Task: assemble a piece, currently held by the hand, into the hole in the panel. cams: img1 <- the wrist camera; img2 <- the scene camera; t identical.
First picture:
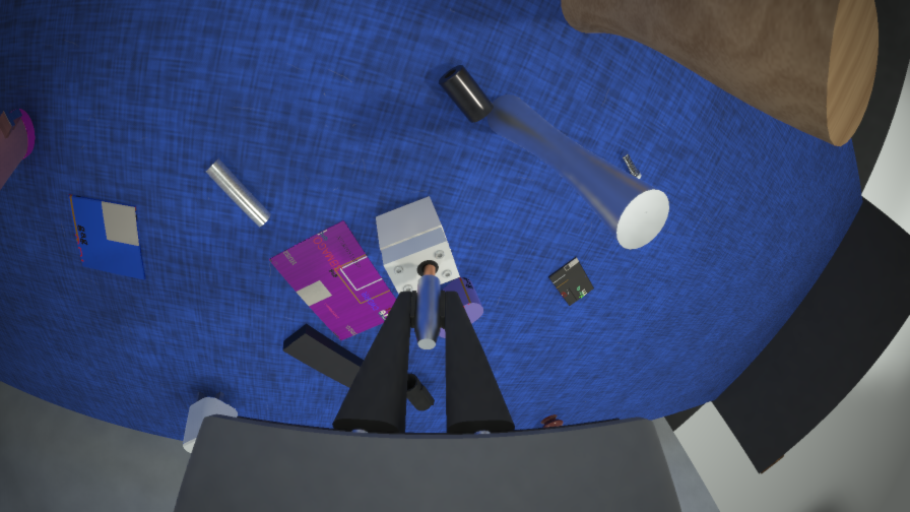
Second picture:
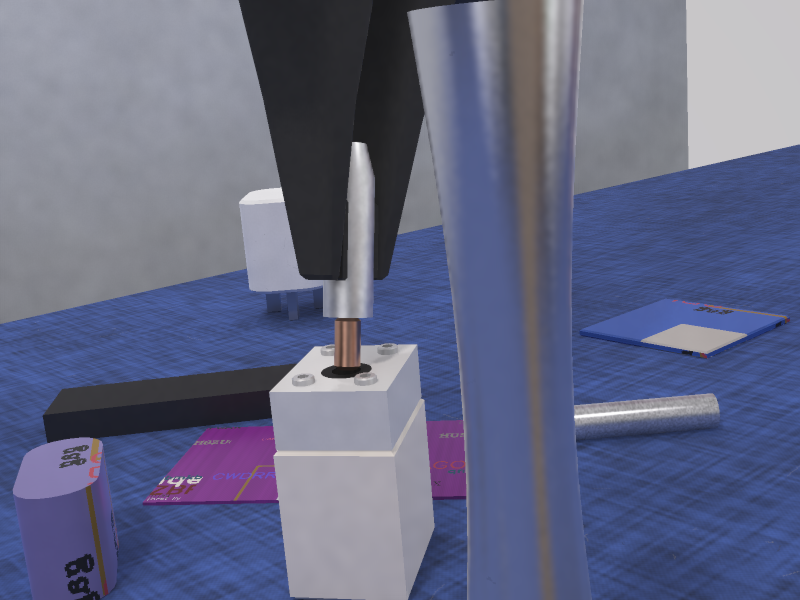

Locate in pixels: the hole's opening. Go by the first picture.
[427, 268]
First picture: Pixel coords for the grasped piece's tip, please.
[429, 268]
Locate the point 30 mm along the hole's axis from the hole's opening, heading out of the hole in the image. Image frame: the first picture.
[441, 312]
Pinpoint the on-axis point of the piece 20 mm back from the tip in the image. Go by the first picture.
[428, 296]
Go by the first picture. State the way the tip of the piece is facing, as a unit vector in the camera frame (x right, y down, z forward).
[-0.03, -0.61, 0.80]
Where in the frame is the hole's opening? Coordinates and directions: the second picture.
[346, 370]
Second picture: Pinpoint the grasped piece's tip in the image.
[347, 369]
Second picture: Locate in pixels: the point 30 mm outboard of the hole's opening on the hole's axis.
[332, 229]
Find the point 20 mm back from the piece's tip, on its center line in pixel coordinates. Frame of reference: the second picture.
[348, 273]
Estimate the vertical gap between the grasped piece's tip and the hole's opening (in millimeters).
0.6
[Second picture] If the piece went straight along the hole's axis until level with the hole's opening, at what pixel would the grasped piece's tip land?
[347, 372]
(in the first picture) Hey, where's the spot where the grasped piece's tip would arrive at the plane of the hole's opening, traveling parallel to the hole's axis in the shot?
[429, 267]
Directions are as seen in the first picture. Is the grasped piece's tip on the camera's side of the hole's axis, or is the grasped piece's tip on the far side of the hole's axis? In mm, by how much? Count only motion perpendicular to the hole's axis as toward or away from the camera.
0.6 mm to the camera's side
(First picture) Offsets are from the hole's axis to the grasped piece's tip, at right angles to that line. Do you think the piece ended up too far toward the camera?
Yes
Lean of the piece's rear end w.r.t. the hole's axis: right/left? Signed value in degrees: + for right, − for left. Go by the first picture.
-12.5
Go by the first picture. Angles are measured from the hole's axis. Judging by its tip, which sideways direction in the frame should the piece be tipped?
Left
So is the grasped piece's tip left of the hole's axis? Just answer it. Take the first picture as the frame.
No
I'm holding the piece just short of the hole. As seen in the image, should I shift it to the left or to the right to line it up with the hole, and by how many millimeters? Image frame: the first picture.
To the left, 1.0 mm
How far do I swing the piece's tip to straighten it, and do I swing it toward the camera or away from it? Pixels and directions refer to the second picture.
11.0°, away from the camera
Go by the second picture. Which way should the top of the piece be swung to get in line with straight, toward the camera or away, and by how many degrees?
Toward the camera, 11.0°
